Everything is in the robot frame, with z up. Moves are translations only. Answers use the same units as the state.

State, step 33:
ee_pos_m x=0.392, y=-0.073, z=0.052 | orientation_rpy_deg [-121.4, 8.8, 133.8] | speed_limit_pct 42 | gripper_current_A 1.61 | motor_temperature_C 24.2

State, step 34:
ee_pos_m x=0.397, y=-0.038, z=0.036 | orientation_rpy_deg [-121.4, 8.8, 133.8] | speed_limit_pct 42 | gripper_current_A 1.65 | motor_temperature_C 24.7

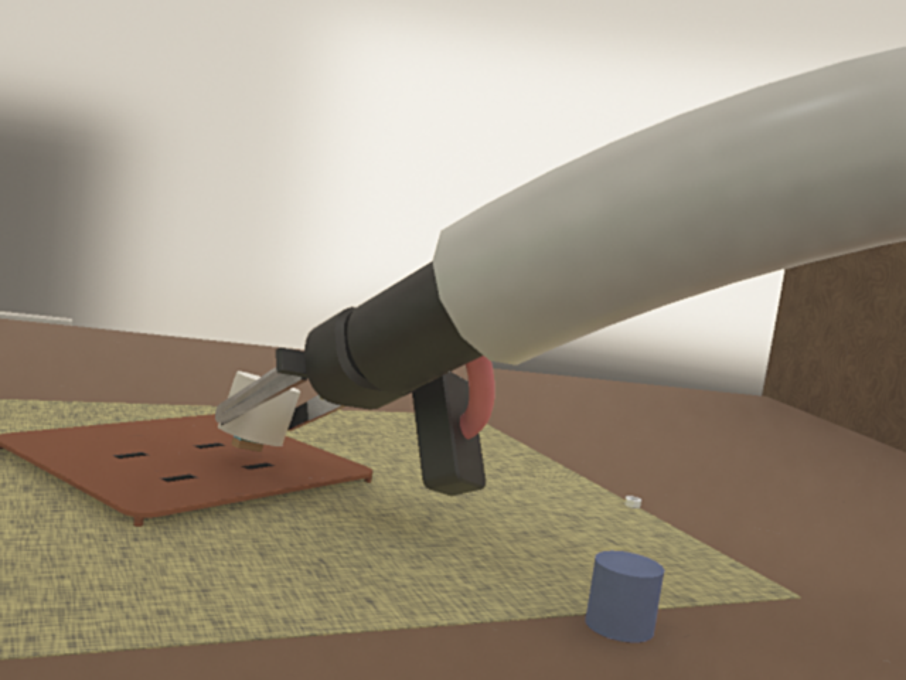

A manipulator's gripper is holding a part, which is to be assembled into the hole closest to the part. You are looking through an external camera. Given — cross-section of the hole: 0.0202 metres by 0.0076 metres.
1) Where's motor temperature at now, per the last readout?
24.7 C

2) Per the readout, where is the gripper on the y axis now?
-0.038 m

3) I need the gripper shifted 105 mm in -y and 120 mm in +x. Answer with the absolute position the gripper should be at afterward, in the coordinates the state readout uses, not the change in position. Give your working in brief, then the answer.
Now at x=0.397, y=-0.038, z=0.036
Move by x=0.120, y=-0.105, z=0.000
x: 0.397 + 0.120 = 0.517
y: -0.038 - 0.105 = -0.143
z: 0.036 + 0.000 = 0.036
Final answer: x=0.517, y=-0.143, z=0.036
